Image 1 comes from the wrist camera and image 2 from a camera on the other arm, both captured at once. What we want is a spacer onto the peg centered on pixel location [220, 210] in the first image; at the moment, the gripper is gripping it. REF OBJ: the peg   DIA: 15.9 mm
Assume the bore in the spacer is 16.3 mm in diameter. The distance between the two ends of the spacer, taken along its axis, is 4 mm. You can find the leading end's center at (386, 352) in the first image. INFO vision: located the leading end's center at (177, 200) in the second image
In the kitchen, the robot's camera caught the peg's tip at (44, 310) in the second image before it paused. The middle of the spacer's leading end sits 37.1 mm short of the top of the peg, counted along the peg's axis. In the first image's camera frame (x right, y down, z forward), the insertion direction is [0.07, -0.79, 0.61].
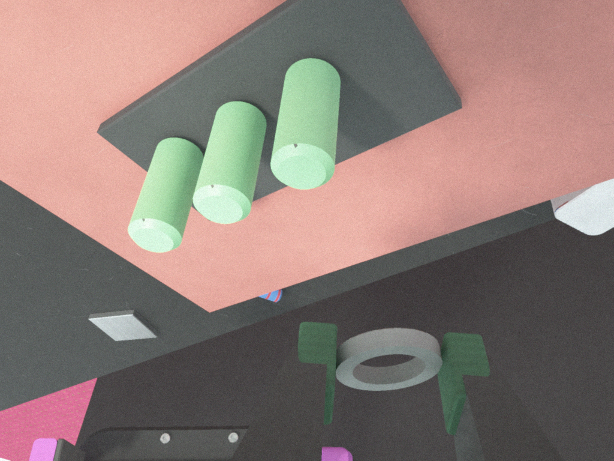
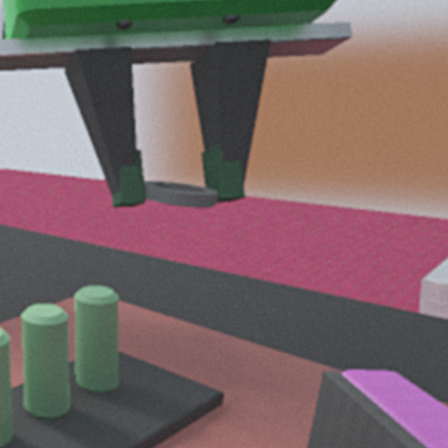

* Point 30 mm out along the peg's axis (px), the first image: (198, 307)
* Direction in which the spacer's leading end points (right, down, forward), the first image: [-0.05, -0.79, 0.61]
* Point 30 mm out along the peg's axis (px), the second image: (42, 226)
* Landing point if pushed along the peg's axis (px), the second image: (175, 306)
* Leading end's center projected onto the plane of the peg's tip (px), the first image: (385, 224)
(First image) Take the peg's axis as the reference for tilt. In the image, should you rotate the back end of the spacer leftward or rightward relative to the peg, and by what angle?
Leftward, 7°
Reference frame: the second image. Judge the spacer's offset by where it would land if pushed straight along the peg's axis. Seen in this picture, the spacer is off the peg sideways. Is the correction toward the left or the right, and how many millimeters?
Toward the left, 43.3 mm
